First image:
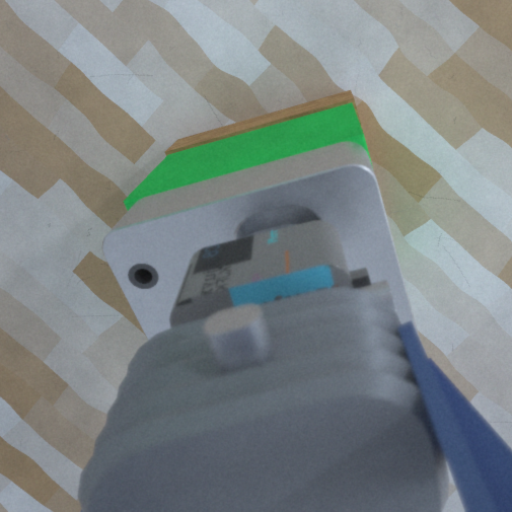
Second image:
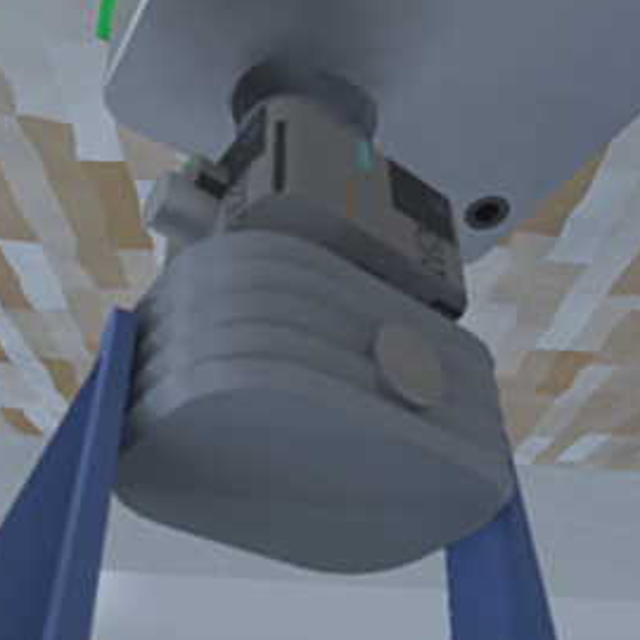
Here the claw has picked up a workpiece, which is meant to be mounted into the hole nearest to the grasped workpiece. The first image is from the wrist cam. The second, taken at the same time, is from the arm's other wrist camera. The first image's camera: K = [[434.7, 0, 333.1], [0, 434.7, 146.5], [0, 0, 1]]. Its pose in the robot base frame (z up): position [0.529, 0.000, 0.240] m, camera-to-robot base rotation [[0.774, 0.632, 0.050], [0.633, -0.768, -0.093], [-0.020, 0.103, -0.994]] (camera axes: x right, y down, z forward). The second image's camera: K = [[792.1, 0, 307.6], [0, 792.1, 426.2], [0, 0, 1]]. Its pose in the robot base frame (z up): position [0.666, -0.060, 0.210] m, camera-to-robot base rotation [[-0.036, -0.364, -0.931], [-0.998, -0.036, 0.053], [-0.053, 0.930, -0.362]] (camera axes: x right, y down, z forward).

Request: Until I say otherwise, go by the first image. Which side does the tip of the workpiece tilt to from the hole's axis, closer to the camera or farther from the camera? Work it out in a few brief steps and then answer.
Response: Tip at [278, 254]
50 mm back along its center line: [276, 377]
If it were straight, that would be at [259, 383]
The difference has a component of 6.8 px closer to the camera
At about 3.71 px/mm, that's 6.8 / 3.71 = 1.8 mm
Its tail end leans asin(1.8 / 50) = 2° that way, so its tip points farther from the camera
Final answer: farther

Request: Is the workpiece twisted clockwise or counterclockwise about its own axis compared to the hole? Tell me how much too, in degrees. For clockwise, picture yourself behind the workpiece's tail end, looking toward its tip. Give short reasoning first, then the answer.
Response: Across its tip, its midline runs from [236, 264] to [319, 243]
Matched to the hole, that would run from [237, 266] to [318, 241]
So it's rolled about 4° clockwise
Final answer: clockwise, 4°

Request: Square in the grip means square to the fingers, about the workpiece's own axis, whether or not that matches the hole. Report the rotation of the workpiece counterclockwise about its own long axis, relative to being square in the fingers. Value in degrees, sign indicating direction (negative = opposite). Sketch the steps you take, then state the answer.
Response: Across its tip, its midline runs from [236, 264] to [319, 243]
Square in the fingers, that would run from [239, 271] to [317, 236]
So it's rolled about 11° clockwise
Final answer: -11

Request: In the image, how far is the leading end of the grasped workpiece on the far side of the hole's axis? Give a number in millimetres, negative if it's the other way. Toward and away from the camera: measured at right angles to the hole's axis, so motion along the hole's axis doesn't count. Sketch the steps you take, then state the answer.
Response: The first image: tip at [278, 254], hole at [280, 239]
The second image: tip at [309, 150], hole at [305, 121]
Let g be the gap along the axis, d the offset away from the first image's camera, and s the offset to the right in the first image
s ≈ 0.1 mm
In the first image it looks 4.7 mm out along the axis: 0.51 g + 0.86 d = 4.7
In the second image it looks 5.3 mm out along the axis: 0.6 g - 0.36 d - 0.71 s = 5.3
Solving: g = 9.0 mm, d = 0.1 mm
Final answer: +0.1

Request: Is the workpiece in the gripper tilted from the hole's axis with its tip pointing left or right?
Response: left

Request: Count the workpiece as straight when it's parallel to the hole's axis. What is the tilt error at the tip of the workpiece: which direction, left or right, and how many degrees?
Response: Left, 4°

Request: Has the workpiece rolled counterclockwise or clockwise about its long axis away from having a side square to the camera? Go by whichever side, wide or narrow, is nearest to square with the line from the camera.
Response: counterclockwise
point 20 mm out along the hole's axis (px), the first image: [274, 273]
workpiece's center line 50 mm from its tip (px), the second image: [309, 350]
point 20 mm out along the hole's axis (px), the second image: [312, 190]
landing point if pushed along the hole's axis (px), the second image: [306, 120]
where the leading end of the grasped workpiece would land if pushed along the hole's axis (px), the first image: [280, 239]
